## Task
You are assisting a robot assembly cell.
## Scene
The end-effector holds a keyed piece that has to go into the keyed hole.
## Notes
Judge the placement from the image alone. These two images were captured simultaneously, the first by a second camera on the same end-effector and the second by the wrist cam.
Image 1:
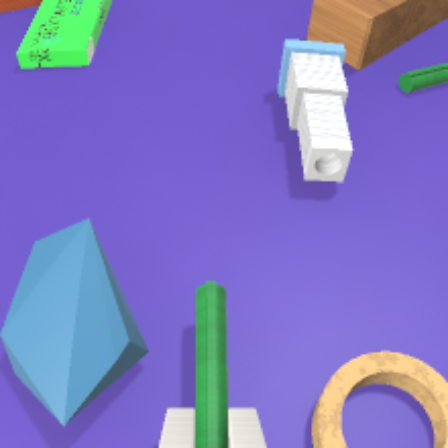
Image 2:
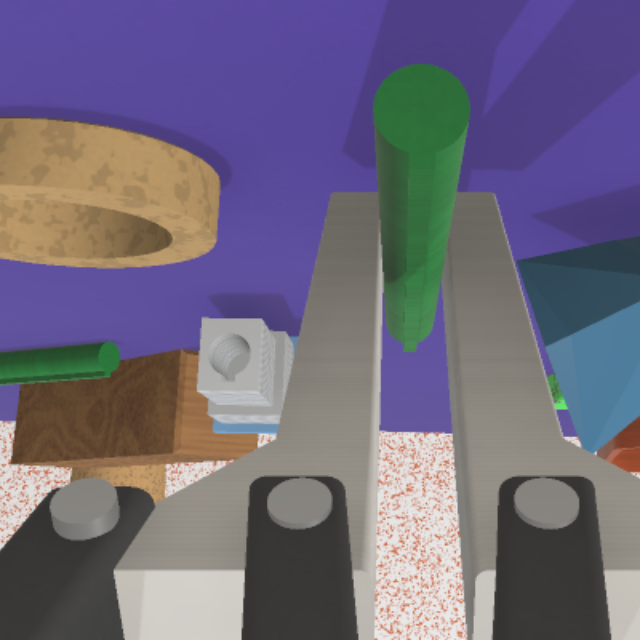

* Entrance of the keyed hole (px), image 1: [328, 165]
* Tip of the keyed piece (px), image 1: [211, 291]
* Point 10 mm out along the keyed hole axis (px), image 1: [332, 191]
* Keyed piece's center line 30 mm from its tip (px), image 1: [211, 410]
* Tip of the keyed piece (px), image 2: [409, 320]
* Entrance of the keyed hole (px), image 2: [229, 354]
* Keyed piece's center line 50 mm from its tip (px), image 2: [414, 231]
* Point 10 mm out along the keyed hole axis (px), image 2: [221, 345]
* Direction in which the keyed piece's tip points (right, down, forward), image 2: [0.00, 0.30, 0.95]
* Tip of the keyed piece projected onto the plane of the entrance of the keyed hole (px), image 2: [407, 364]
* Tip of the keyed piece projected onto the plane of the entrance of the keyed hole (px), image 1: [209, 157]

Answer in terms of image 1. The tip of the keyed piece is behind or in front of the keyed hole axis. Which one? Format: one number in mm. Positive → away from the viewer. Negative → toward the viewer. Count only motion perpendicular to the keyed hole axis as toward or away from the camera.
-7.0

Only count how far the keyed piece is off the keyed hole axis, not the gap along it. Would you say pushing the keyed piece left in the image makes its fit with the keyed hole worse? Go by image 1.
Yes

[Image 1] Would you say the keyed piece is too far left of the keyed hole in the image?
Yes

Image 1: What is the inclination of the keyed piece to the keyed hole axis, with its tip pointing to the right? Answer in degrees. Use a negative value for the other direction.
0.0

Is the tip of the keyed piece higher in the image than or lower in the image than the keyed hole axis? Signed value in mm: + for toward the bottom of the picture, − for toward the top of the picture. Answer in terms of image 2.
1.9

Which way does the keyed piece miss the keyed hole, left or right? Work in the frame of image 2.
right

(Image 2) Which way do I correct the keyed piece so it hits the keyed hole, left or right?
left
